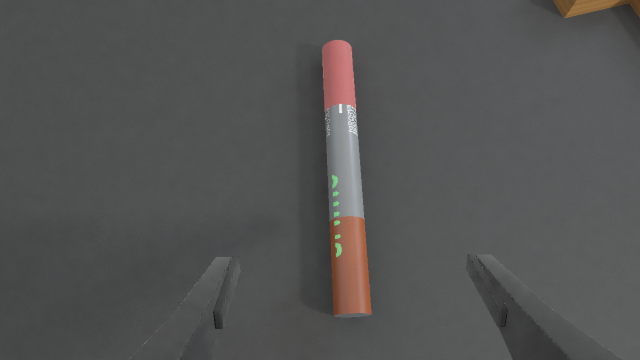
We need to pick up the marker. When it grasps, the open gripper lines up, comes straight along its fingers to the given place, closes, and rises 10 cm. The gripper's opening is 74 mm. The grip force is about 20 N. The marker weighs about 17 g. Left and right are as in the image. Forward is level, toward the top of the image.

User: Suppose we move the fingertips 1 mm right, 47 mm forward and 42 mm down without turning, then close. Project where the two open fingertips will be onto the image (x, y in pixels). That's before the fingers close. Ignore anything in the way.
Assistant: [265, 181] and [427, 179]

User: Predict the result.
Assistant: A finger catches its edge, and pushes it aside.
